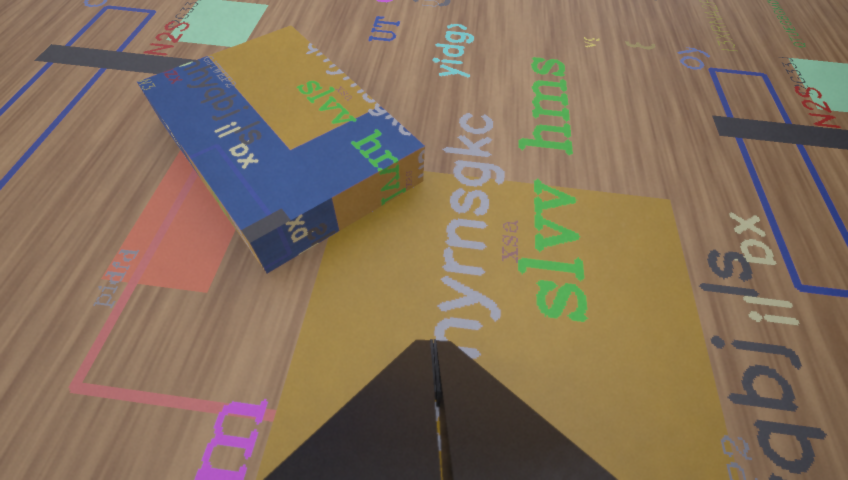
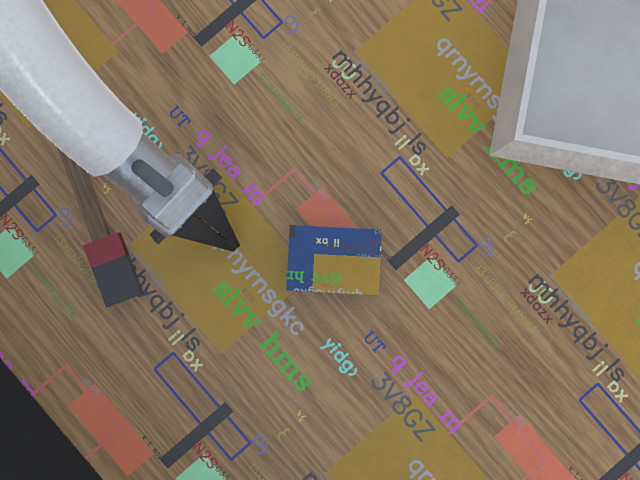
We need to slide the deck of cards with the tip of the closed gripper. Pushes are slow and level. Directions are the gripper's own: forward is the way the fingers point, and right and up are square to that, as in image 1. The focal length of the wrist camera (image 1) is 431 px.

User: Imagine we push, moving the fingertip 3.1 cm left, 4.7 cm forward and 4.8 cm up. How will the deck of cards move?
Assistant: It slides, and turns counterclockwise by about 5° (seen from above).
